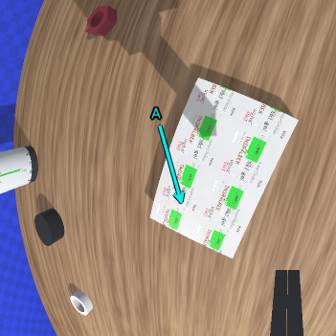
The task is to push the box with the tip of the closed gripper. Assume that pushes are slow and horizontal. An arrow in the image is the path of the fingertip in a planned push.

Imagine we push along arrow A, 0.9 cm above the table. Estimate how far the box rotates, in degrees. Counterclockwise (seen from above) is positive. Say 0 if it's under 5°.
21
